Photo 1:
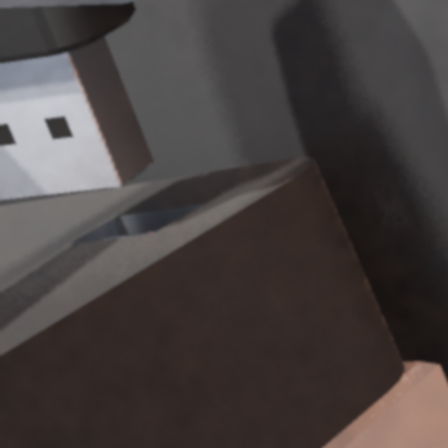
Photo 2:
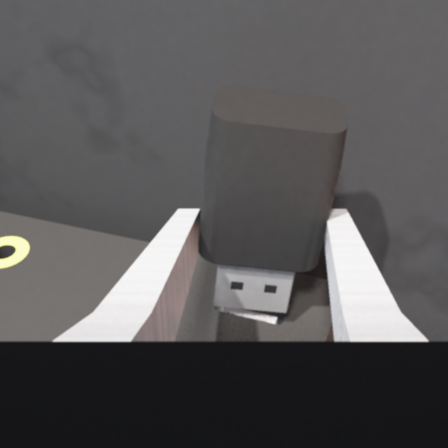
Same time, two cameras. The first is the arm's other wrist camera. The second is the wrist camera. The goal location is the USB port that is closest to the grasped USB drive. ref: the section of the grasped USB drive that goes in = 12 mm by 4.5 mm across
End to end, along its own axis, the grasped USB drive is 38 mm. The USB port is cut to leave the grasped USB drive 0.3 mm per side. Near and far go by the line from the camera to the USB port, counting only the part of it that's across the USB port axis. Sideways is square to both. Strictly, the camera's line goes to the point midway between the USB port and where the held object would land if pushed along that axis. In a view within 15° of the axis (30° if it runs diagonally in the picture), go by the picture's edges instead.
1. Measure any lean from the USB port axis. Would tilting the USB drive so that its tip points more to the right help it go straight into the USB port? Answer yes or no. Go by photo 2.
yes
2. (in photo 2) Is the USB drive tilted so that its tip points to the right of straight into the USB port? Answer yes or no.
no
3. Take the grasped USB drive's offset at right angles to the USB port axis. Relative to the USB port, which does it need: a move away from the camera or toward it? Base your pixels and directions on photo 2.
away
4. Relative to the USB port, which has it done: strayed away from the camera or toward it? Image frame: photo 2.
toward
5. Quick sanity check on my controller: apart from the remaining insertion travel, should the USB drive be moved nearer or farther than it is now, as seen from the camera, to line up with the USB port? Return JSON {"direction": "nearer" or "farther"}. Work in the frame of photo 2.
{"direction": "farther"}
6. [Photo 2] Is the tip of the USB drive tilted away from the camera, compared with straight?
Yes
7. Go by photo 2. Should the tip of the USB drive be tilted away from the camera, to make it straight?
No
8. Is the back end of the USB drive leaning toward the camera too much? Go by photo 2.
Yes
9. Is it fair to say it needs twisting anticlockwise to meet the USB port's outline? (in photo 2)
No
